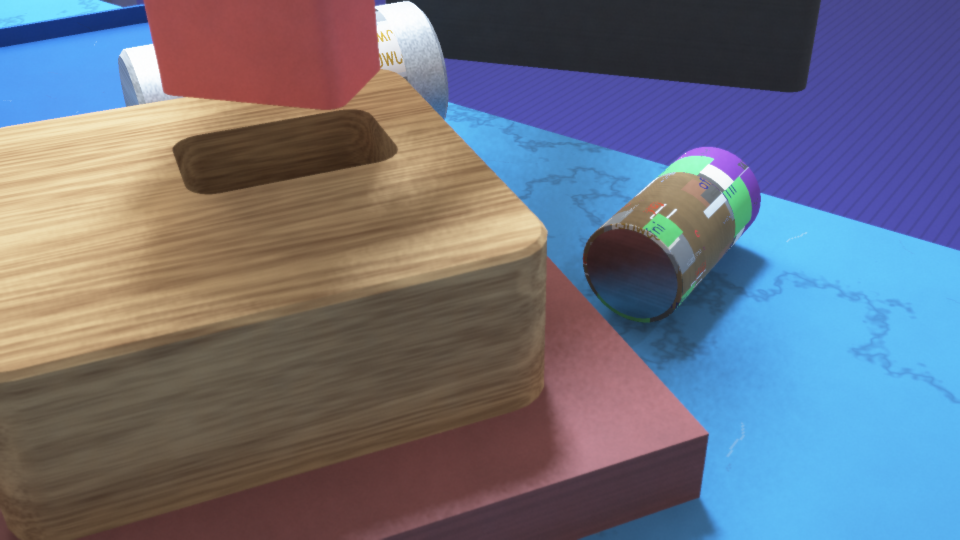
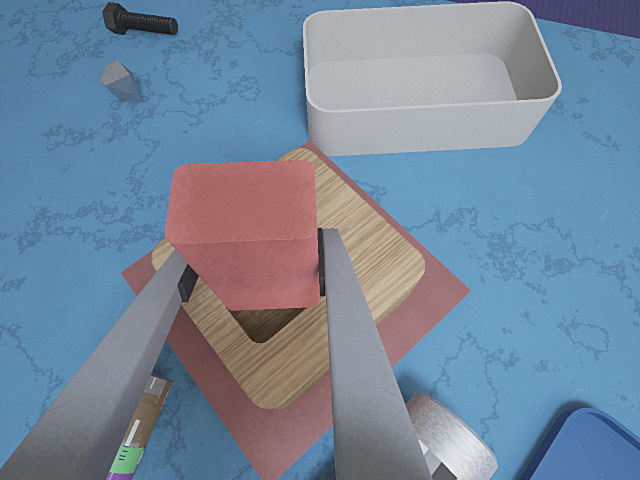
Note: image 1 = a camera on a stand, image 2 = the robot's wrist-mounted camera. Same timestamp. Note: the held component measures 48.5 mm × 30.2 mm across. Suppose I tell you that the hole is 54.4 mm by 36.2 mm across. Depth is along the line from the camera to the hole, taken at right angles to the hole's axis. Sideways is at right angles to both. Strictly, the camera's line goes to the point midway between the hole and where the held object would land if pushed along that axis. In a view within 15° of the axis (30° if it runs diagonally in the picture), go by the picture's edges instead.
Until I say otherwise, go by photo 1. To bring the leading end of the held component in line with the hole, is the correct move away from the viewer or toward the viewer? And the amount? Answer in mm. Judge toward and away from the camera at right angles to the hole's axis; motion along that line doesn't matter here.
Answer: 0.4 mm away
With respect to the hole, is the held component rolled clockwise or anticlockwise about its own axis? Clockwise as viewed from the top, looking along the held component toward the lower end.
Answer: Clockwise
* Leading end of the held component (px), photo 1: (273, 79)
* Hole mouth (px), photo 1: (284, 148)
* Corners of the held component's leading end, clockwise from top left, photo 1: (155, 94), (216, 51), (385, 64), (339, 111)
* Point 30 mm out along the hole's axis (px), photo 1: (269, 37)
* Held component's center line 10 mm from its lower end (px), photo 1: (267, 40)
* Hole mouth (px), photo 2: (277, 292)
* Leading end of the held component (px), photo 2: (272, 280)
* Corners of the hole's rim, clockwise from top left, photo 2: (219, 299), (293, 241), (333, 285), (258, 349)
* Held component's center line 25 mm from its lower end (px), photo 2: (266, 263)
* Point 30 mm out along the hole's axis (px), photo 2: (269, 274)
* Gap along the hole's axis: 19.3 mm
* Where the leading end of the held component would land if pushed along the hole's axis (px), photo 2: (277, 291)
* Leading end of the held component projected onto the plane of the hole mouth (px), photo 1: (283, 149)
